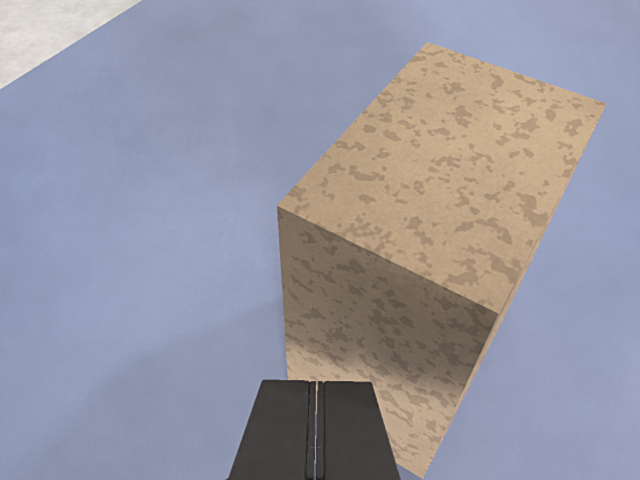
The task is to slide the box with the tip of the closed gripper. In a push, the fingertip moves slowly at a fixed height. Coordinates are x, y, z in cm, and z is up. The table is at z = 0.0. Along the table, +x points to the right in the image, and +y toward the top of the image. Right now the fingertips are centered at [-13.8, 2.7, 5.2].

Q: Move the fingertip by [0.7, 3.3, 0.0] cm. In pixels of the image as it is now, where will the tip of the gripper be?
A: [346, 275]

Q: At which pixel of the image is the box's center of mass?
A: [424, 271]

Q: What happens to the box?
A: It slides, and turns clockwise by about 10° (seen from above).
